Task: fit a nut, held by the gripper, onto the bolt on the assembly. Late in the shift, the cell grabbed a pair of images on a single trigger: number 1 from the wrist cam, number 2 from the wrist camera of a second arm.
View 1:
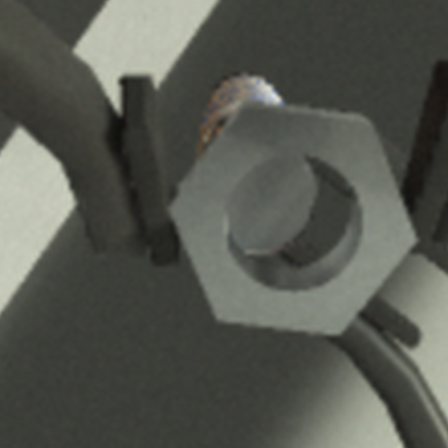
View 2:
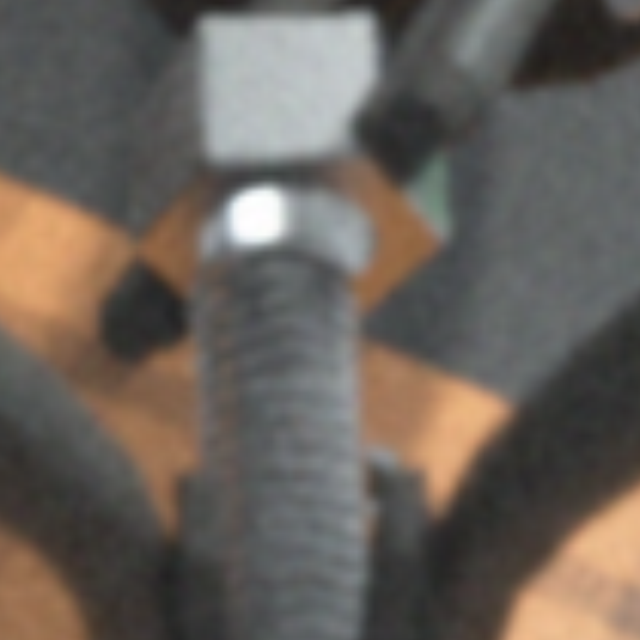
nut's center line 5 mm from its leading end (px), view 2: [285, 169]
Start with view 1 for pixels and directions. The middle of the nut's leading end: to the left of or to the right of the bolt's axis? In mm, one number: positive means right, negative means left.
2
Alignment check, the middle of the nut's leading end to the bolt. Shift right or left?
left
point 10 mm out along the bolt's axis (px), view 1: [260, 216]
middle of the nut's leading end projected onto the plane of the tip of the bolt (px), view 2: [289, 255]
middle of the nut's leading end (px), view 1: [288, 207]
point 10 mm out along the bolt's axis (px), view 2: [267, 130]
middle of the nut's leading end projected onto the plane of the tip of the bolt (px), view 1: [287, 206]
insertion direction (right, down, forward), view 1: [-0.03, -0.29, 0.96]
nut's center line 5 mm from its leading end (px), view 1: [291, 216]
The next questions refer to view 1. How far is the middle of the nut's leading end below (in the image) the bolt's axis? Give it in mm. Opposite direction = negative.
1
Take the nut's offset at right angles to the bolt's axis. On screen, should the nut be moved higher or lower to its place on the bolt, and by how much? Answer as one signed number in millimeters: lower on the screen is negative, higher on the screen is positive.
+1 mm
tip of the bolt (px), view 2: [273, 280]
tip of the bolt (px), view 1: [257, 196]
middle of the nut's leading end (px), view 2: [289, 245]
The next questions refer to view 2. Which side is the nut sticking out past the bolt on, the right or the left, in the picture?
right
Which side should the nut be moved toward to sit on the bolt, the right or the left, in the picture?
left
